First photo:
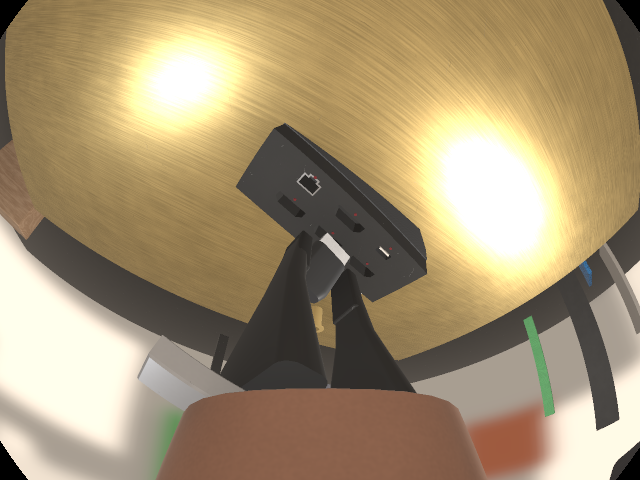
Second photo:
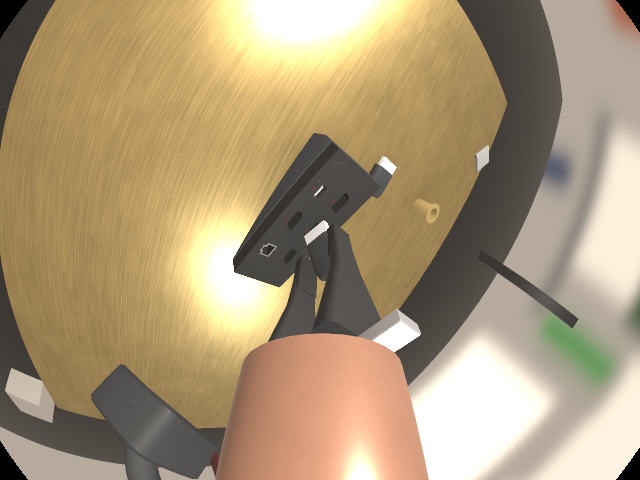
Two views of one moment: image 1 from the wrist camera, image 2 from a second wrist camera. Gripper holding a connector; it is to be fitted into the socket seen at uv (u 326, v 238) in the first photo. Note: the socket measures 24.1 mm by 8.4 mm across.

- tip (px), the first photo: (335, 246)
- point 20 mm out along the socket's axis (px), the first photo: (318, 255)
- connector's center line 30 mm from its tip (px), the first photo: (314, 274)
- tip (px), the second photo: (316, 229)
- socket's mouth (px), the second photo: (311, 233)
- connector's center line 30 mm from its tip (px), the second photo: (327, 258)
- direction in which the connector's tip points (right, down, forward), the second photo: [-0.30, -0.80, 0.52]
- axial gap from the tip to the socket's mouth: 5.2 mm
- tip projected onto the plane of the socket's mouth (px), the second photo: (314, 225)
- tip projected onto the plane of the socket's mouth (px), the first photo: (337, 242)

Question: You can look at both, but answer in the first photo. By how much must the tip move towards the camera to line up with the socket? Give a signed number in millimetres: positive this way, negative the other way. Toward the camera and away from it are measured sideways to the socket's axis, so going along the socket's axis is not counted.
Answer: 0.2

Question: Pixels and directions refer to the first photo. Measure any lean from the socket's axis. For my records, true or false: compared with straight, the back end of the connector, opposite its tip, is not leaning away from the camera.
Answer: False

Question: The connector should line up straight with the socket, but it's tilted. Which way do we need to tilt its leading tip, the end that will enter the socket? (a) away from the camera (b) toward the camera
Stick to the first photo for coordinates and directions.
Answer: a

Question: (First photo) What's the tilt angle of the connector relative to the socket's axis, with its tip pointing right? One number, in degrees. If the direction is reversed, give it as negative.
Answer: 12

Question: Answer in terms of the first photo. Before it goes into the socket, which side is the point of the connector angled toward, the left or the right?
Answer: It's angled toward the right.
